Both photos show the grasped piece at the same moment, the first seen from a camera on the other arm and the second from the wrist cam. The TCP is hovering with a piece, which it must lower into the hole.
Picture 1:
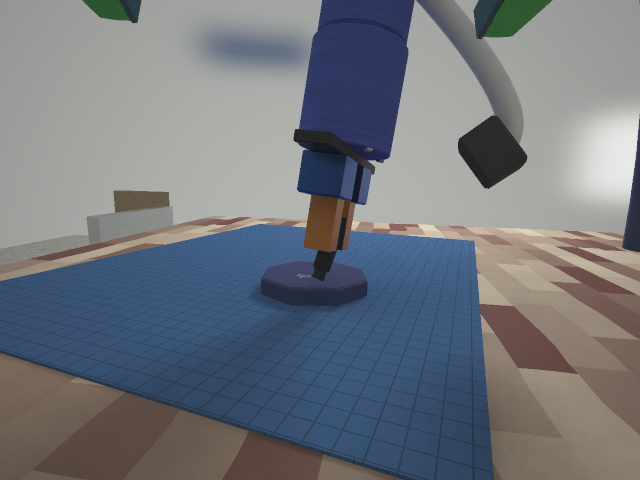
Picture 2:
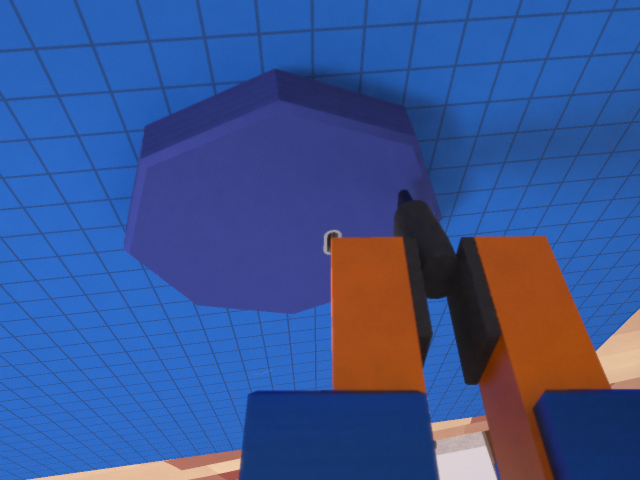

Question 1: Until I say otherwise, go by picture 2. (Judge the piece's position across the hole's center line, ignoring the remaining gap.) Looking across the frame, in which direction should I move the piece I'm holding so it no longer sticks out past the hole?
To the left.
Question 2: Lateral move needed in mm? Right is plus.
-18.2 mm
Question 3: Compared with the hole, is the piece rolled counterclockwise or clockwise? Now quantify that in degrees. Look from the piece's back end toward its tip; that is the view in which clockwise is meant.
1° counterclockwise
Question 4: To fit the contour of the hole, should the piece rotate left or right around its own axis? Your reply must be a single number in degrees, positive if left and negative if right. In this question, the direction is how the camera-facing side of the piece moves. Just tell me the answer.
-1
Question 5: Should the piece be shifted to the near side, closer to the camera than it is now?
No
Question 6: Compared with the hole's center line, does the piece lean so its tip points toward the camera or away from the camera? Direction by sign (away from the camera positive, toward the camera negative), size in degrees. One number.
+18
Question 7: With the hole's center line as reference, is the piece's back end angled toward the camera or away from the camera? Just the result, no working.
toward
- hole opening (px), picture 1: [303, 275]
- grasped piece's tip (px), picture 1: [317, 278]
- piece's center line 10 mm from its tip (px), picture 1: [322, 264]
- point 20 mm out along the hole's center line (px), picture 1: [303, 247]
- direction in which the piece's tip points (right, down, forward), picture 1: [-0.31, 0.90, 0.30]
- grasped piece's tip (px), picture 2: [402, 205]
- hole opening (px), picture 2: [332, 242]
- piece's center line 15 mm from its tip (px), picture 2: [422, 243]
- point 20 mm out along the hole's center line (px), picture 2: [345, 311]
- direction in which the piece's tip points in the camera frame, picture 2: [-0.12, -0.55, 0.82]
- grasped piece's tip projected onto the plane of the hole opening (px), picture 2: [398, 192]
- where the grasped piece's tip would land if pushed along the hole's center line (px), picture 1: [317, 284]
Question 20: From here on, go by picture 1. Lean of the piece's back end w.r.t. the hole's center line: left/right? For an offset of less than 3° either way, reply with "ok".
right
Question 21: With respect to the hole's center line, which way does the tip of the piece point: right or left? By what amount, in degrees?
17° left
